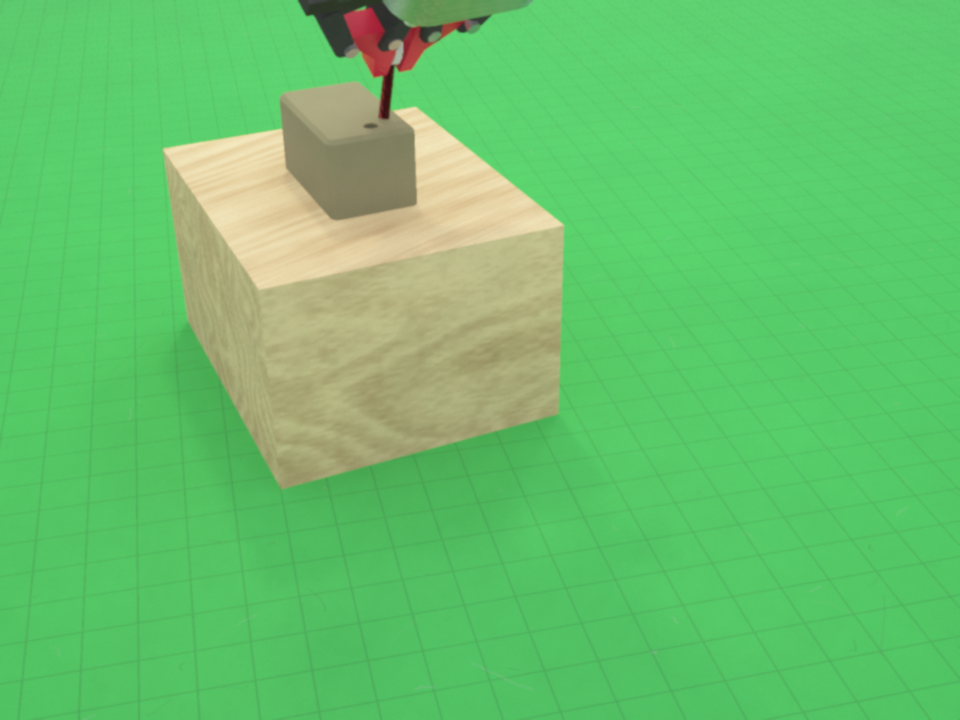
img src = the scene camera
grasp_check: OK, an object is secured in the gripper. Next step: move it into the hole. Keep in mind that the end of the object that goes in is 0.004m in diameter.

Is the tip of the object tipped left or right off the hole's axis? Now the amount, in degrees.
Left, 9°
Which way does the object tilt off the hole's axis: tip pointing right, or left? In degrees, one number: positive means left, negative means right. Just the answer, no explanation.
9
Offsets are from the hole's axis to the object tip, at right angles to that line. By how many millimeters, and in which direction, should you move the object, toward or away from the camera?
5.3 mm toward the camera
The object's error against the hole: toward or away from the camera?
Away
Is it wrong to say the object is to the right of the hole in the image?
No
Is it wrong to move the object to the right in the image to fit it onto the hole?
Yes
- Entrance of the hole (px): (370, 125)
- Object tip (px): (383, 118)
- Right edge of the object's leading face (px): (389, 118)
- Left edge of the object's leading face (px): (377, 117)
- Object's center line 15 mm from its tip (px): (388, 73)
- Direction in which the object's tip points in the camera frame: [-0.14, 0.90, 0.41]
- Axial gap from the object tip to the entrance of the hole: 0.5 mm
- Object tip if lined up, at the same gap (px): (370, 124)
